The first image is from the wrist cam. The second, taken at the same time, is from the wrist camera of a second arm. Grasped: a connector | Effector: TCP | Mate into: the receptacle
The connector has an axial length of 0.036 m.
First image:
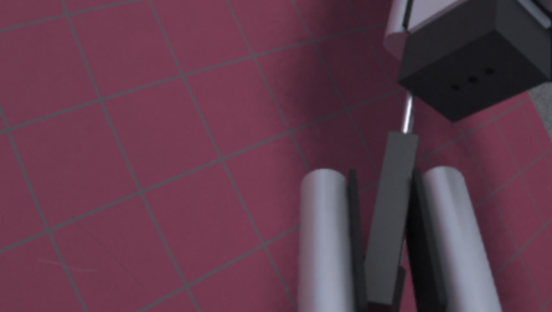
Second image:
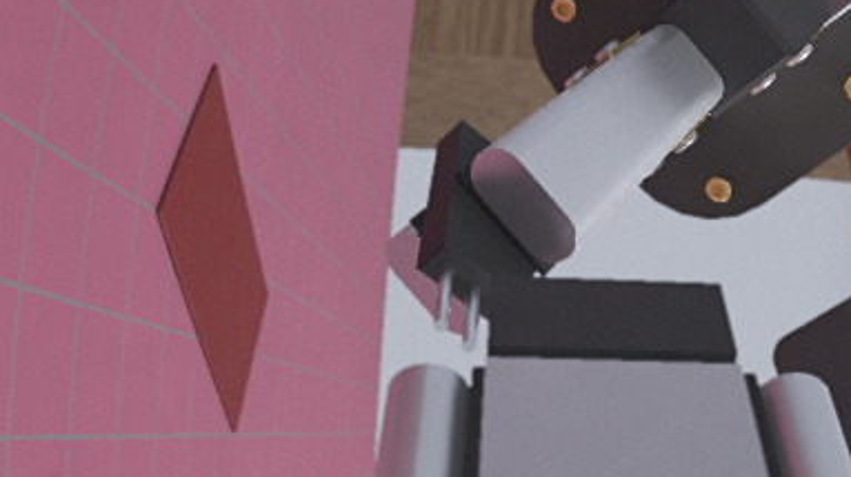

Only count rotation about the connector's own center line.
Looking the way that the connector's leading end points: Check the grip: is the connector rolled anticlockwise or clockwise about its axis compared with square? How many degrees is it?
Anticlockwise, 4°

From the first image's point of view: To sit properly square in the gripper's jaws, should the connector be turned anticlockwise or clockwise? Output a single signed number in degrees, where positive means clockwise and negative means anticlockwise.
+4
